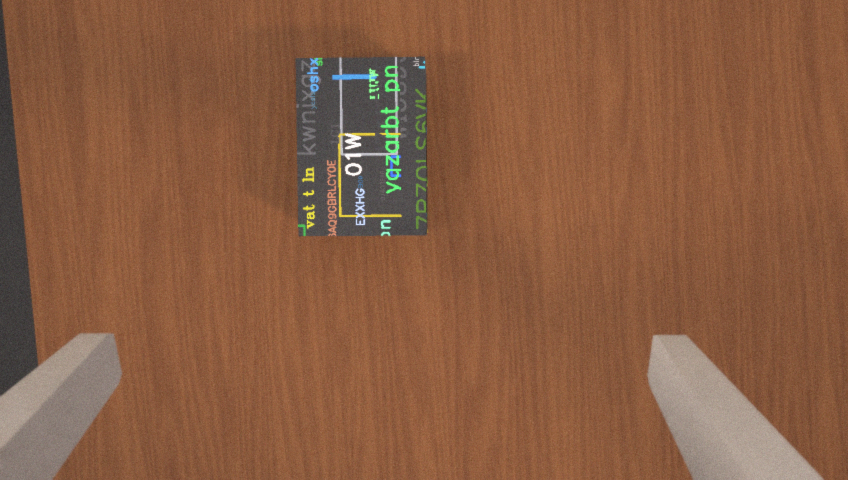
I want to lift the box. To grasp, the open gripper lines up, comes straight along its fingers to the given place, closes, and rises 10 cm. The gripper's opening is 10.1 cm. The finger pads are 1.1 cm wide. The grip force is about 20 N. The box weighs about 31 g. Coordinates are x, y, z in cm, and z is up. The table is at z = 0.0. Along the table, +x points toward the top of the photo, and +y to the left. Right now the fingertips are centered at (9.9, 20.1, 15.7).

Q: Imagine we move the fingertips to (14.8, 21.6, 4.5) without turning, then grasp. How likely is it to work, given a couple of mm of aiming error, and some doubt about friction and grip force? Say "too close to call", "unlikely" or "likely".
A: too close to call

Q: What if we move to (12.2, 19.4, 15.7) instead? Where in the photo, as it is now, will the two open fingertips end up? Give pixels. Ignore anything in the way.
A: (154, 229) and (690, 229)

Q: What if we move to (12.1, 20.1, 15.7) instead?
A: (115, 235) and (652, 236)

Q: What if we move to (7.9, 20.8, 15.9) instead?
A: (79, 459) and (614, 462)

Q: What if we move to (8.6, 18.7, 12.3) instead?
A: (244, 375) and (665, 376)
